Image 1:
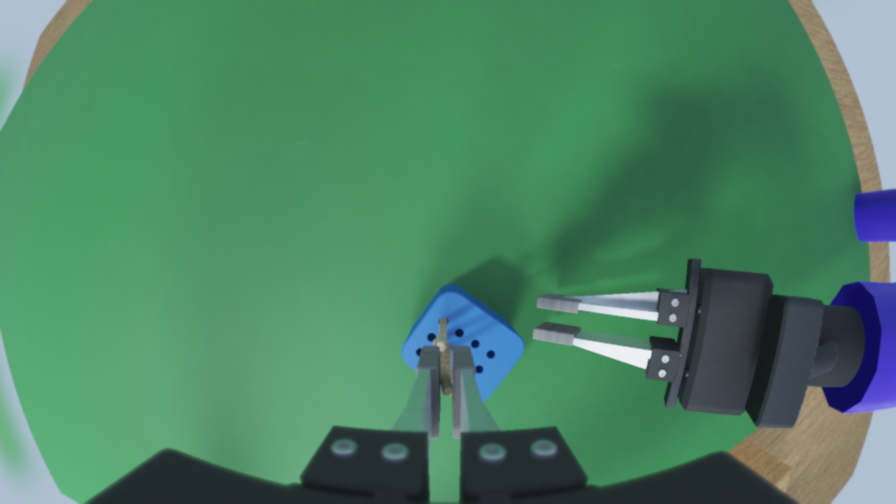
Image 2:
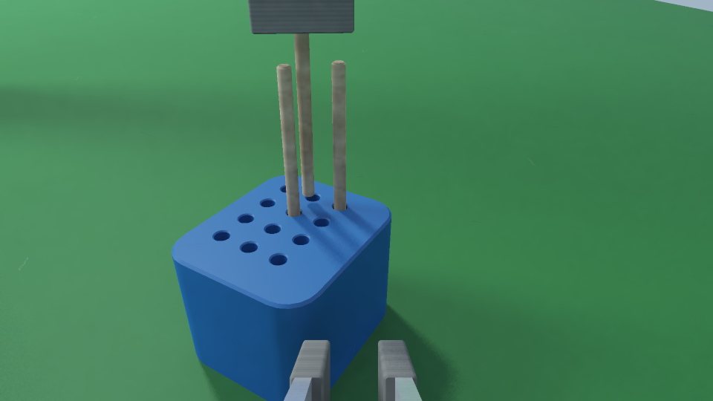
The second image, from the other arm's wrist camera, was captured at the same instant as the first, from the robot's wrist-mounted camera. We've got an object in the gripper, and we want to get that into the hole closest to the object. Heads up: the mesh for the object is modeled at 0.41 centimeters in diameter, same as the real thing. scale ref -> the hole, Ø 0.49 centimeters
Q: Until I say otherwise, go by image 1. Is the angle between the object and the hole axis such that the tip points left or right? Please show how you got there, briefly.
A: Tip at (437, 341)
50 mm back along its center line: (443, 372)
If it were straight, that would be at (433, 373)
The difference has a component of 10.4 px right
At about 2.47 px/mm, that's 10.4 / 2.47 = 4.2 mm
Its tail end leans asin(4.2 / 50) = 5° that way, so its tip points left
=> left
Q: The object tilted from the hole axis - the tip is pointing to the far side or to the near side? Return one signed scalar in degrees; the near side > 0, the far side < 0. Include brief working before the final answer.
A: If it were straight, the object would be seen about 16° from end-on
It's seen about 15° from end-on
Its tail end leans 16 - 15 = 1° to the near side, so its tip points to the far side
=> -1
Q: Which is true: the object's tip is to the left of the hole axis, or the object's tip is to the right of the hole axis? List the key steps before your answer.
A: Tip at (437, 341), hole at (431, 337)
Gap along the axis ≈ 3.0 mm
Pushed straight in, it lands at (437, 339)
Its miss has a component of 5.8 px right
Scale that way ≈ 1.79 px/mm
Offset = 5.8 / 1.79 = 3.2 mm
=> right
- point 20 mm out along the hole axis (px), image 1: (429, 347)
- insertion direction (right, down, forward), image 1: [0.00, 0.00, 1.00]
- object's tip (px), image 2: (308, 194)
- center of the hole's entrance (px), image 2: (313, 197)
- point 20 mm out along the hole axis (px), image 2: (310, 145)
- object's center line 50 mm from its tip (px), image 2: (302, 50)
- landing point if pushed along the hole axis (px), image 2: (308, 201)
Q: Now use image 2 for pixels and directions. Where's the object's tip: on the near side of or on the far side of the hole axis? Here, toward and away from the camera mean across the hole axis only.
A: near side
